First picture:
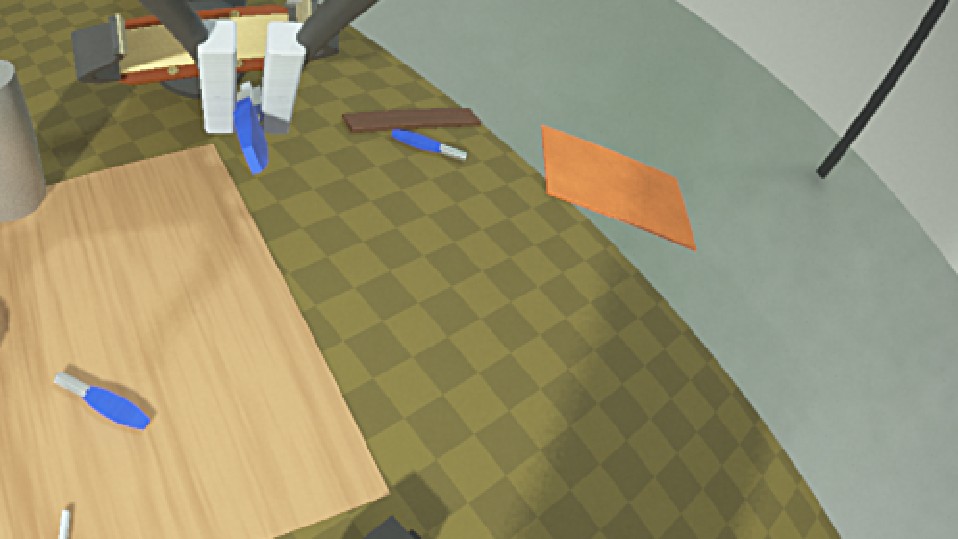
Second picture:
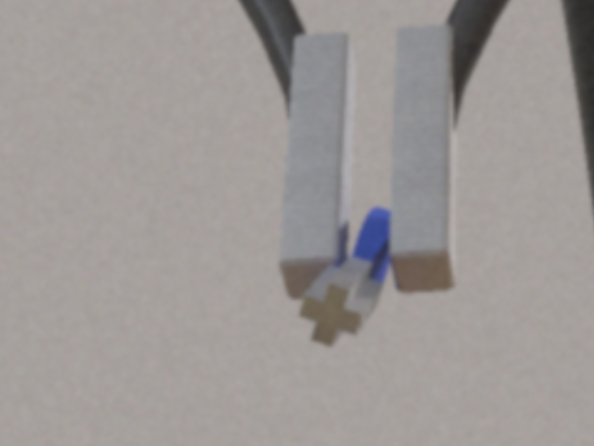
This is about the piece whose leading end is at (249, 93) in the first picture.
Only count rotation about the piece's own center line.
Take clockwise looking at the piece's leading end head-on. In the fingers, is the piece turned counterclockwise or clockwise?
Clockwise
